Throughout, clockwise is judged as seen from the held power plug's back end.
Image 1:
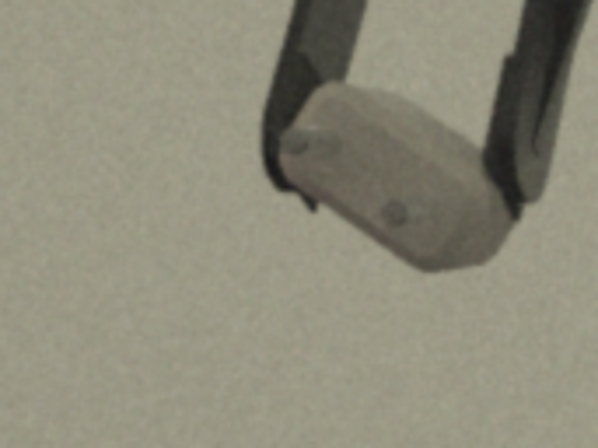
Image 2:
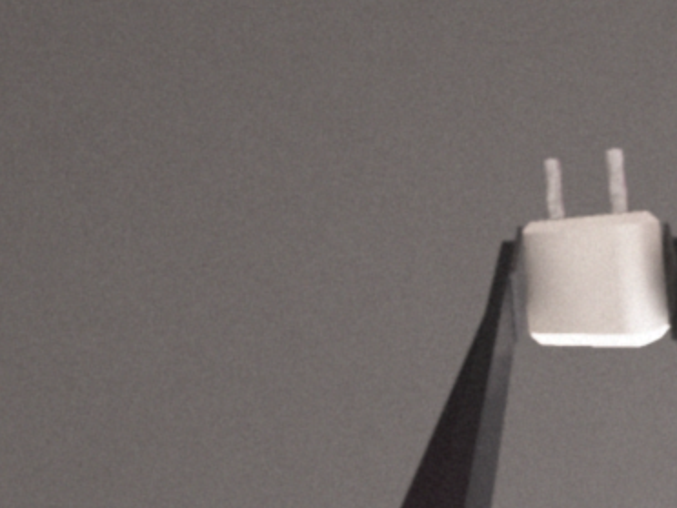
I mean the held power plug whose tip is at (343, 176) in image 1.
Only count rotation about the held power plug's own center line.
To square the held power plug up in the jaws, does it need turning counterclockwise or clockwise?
clockwise
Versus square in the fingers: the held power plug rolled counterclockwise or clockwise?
counterclockwise
